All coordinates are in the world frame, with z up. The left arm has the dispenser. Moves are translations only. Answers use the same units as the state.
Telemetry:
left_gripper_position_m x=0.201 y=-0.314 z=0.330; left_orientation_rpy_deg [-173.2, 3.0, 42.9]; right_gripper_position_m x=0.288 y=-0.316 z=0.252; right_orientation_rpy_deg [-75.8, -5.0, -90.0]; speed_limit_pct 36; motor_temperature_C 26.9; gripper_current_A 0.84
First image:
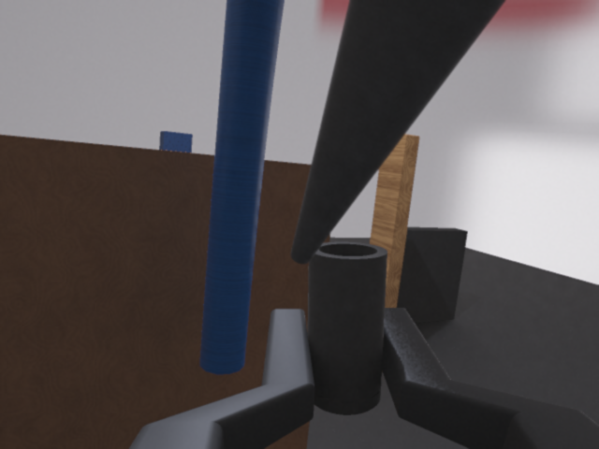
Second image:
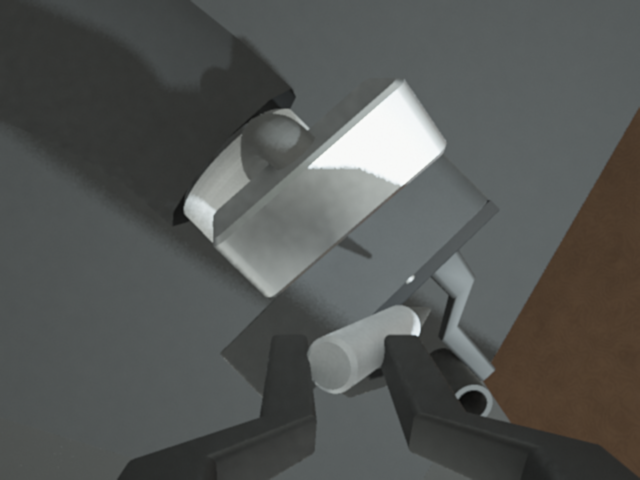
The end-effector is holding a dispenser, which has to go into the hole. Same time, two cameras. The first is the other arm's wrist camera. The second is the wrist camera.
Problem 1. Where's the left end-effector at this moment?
x=0.201 y=-0.314 z=0.330

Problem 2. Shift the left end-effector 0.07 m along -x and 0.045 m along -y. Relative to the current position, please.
x=-0.070 y=-0.045 z=0.000

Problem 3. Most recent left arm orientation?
[-173.2, 3.0, 42.9]
